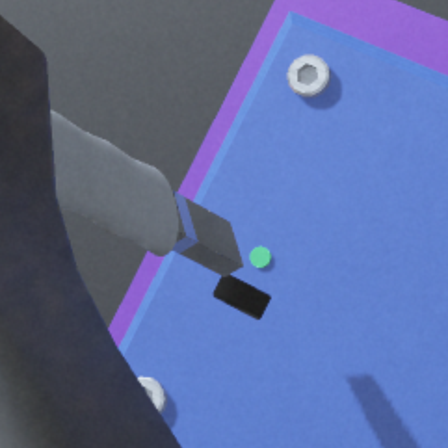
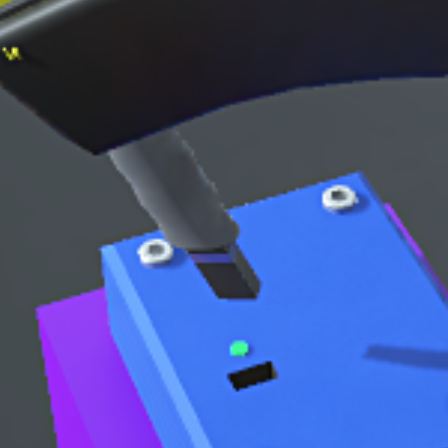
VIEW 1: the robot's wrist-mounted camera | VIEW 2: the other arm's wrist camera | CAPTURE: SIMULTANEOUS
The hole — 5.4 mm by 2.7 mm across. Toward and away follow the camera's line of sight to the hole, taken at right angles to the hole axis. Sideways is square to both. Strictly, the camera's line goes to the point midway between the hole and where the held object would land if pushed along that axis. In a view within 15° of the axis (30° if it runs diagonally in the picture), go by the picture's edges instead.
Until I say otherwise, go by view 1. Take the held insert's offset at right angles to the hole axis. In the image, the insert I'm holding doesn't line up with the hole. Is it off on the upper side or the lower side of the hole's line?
upper
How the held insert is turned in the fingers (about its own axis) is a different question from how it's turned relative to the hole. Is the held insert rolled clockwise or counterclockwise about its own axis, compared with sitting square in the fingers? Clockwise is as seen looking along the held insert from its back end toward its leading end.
clockwise
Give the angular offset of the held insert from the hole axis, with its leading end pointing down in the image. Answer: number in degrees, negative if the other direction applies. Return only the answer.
2
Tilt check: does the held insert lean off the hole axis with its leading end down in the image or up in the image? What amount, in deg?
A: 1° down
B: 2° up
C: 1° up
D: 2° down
D
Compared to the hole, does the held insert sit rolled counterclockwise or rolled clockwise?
clockwise
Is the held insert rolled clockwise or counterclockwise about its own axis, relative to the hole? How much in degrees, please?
clockwise, 39°
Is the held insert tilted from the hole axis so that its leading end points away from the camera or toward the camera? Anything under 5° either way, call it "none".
toward
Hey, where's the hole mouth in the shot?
(241, 296)
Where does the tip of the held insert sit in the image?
(228, 249)
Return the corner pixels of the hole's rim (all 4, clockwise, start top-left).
(223, 270), (272, 296), (259, 321), (211, 295)
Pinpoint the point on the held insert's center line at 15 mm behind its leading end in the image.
(127, 196)
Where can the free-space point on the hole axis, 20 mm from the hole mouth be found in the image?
(175, 268)
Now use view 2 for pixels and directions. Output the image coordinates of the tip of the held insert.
(240, 291)
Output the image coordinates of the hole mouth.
(253, 375)
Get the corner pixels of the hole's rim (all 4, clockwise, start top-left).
(226, 374), (270, 360), (280, 377), (235, 391)
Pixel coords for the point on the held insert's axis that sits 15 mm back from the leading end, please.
(188, 211)
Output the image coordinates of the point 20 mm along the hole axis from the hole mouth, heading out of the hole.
(248, 250)
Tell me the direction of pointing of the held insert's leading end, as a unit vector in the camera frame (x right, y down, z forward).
[0.41, 0.61, 0.68]
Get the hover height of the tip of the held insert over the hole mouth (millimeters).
10.3 mm
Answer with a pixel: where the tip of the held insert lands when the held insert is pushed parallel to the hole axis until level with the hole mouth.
(243, 354)
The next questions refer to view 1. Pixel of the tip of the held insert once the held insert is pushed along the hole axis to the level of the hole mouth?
(259, 265)
